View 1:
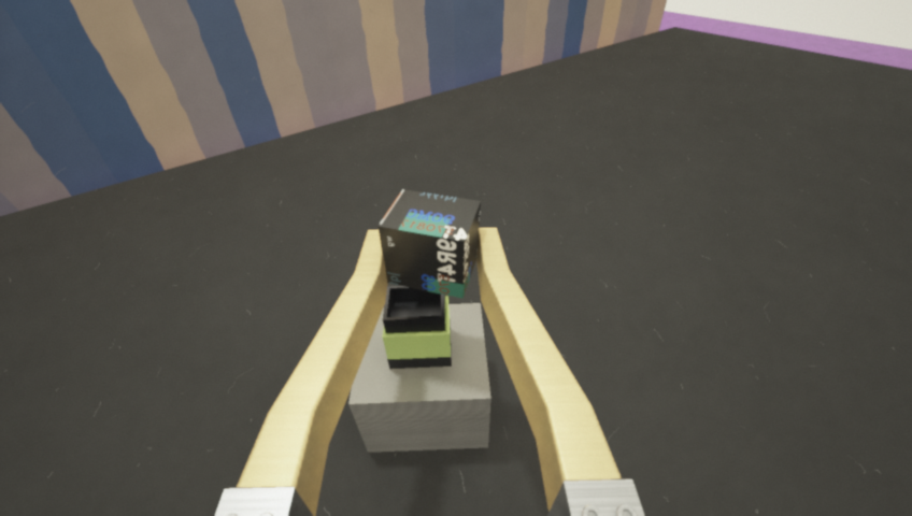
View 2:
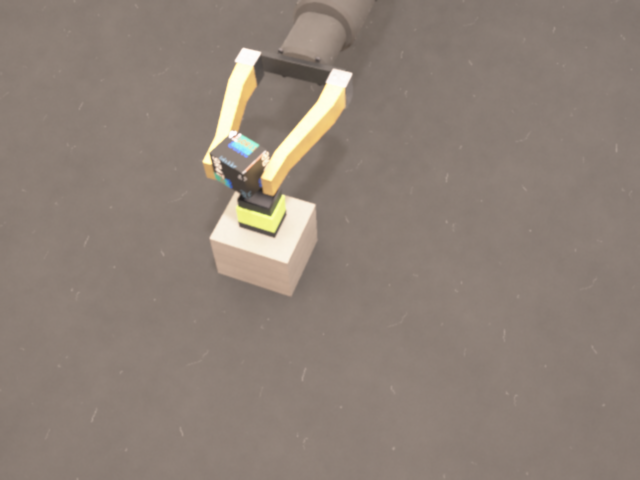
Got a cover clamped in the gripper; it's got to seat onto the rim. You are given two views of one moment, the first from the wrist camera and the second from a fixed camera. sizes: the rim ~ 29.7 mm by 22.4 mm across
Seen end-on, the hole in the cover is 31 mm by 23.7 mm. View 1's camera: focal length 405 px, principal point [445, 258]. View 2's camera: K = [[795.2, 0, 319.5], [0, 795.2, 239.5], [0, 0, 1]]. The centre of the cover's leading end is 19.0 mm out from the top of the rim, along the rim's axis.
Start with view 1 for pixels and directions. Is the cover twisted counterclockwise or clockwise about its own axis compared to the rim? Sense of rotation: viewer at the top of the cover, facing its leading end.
clockwise
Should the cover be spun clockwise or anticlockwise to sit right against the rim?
anticlockwise
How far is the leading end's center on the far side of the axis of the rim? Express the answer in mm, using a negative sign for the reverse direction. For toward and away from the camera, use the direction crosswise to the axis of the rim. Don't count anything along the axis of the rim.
0.6
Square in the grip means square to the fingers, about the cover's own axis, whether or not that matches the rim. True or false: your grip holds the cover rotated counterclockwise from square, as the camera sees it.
False
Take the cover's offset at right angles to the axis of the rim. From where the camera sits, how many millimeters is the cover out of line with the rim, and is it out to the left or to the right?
10.7 mm, to the right
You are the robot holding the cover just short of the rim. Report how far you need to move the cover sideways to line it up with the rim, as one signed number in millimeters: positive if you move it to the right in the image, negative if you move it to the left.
-10.7 mm
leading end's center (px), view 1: [433, 269]
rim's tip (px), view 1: [414, 301]
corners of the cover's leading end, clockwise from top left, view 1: [407, 244], [477, 257], [463, 298], [386, 283]
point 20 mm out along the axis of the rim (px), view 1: [410, 271]
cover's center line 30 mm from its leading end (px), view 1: [431, 217]
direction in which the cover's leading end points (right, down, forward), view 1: [0.01, 0.75, 0.66]
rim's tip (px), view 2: [259, 194]
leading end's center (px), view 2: [243, 177]
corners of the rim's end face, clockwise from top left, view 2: [248, 179], [281, 188], [270, 209], [236, 199]
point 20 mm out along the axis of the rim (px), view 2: [256, 179]
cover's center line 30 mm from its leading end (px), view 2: [238, 153]
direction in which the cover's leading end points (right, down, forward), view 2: [0.06, 0.56, 0.82]
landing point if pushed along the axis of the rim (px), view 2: [246, 192]
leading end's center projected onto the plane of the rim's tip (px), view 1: [435, 297]
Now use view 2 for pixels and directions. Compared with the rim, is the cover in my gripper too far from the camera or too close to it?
It's too far from the camera.
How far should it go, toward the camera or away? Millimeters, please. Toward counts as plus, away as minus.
+4.0 mm
